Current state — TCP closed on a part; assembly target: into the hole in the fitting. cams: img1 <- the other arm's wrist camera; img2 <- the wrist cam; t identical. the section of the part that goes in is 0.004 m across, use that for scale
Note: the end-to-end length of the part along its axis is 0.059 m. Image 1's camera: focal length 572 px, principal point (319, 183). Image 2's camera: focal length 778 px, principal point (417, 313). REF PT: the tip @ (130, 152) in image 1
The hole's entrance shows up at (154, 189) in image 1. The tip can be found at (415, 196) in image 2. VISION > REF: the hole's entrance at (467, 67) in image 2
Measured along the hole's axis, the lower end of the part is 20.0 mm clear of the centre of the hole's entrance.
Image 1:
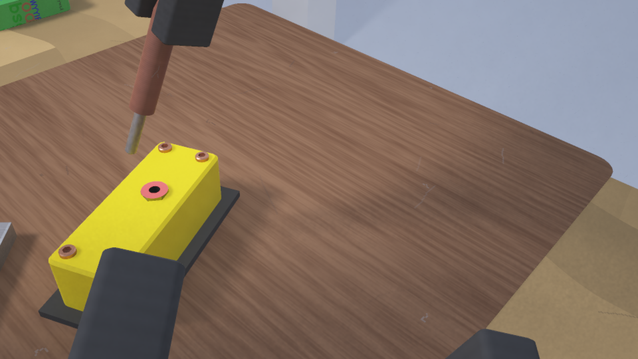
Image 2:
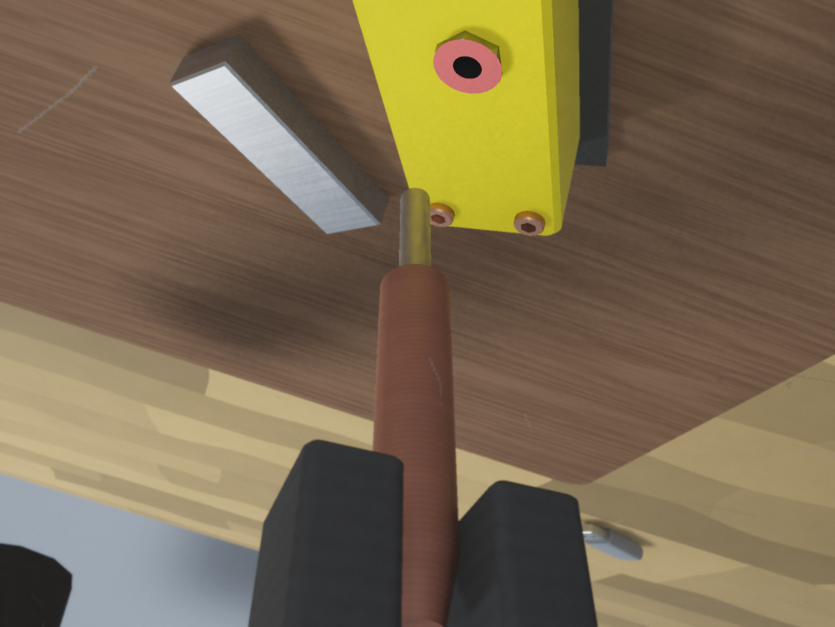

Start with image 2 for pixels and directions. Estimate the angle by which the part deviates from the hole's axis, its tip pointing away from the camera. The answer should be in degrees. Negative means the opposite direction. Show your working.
If it were straight, the part would be seen about 55° from end-on
It's seen about 38° from end-on
Its back end leans 55 - 38 = 17° toward the camera, so its tip points away from the camera
=> 17
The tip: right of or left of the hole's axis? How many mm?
Left, 1.6 mm
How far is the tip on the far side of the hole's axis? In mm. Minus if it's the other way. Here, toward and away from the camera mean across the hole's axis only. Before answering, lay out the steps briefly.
Image 2: tip at (415, 196), hole at (467, 67)
Image 1: tip at (130, 152), hole at (154, 189)
Let g be the gap along the axis, d the offset away from image 2's camera, and s the offset to the right in image 2
s ≈ -1.6 mm
In image 2 it looks 18.2 mm out along the axis: 0.71 g + 0.7 d + 0.01 s = 18.2
In image 1 it looks 14.4 mm out along the axis: 0.77 g - 0.33 d - 0.54 s = 14.4
Solving: g = 20.0 mm, d = 5.7 mm
=> 5.7
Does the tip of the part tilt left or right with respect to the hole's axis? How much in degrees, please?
Left, 11°
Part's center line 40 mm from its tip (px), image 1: (157, 49)
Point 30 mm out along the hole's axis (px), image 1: (142, 123)
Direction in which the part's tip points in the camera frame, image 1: [-0.38, 0.78, 0.50]
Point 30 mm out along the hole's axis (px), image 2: (414, 238)
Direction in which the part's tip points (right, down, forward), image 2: [0.00, -0.73, 0.69]
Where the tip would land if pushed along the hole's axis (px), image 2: (448, 91)
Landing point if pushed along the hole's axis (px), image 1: (139, 195)
